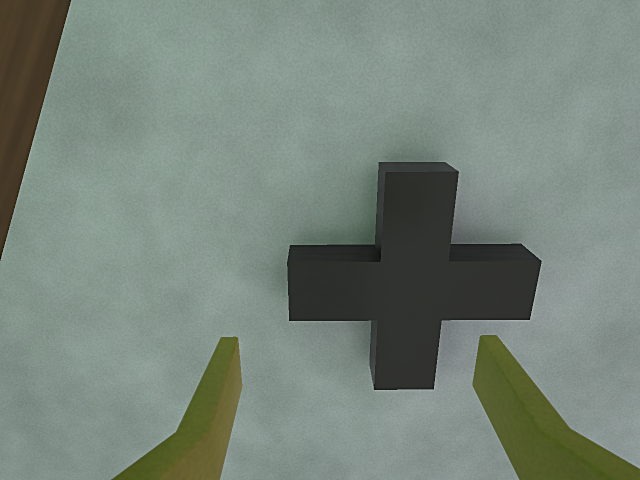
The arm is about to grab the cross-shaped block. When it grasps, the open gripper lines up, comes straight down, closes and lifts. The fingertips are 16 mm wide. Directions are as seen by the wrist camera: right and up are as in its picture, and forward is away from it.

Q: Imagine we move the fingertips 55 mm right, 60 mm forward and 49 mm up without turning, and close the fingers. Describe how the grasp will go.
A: A finger hits the cross-shaped block on the way in.
